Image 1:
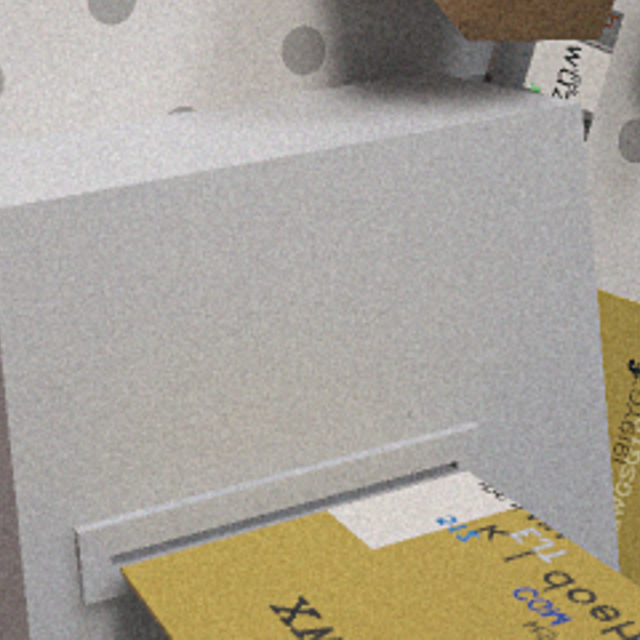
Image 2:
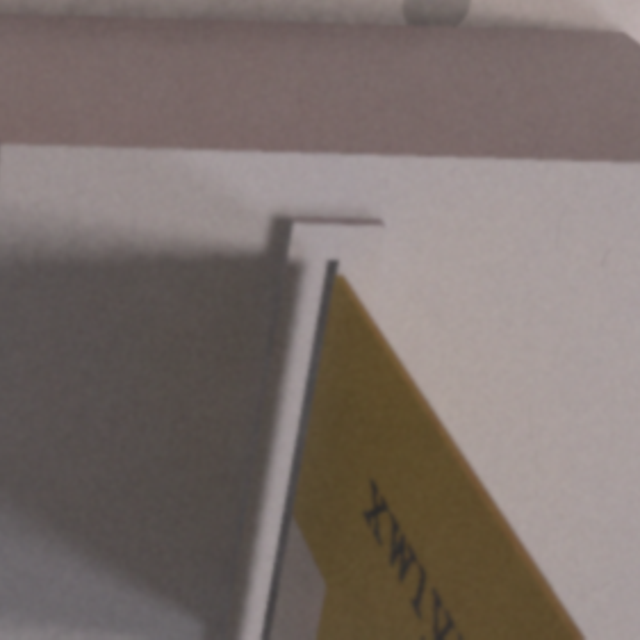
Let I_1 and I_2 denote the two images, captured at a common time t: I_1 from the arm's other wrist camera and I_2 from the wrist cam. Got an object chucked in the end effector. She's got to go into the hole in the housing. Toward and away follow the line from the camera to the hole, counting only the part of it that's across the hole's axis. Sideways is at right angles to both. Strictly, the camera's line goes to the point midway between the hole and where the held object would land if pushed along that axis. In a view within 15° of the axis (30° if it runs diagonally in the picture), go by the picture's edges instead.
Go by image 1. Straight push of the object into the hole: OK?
Yes. It's lined up and straight, so slide it straight in.
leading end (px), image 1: x=301, y=519
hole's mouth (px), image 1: x=292, y=511
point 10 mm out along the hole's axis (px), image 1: x=330, y=545
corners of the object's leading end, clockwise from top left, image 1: x=129, y=564, x=458, y=472, x=459, y=478, x=130, y=570
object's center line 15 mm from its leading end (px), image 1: x=361, y=574
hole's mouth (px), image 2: x=296, y=470
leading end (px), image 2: x=300, y=484
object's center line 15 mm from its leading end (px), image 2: x=348, y=579
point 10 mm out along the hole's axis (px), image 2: x=326, y=530
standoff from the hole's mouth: 2.2 mm
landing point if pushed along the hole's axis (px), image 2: x=294, y=471
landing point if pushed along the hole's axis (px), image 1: x=293, y=512
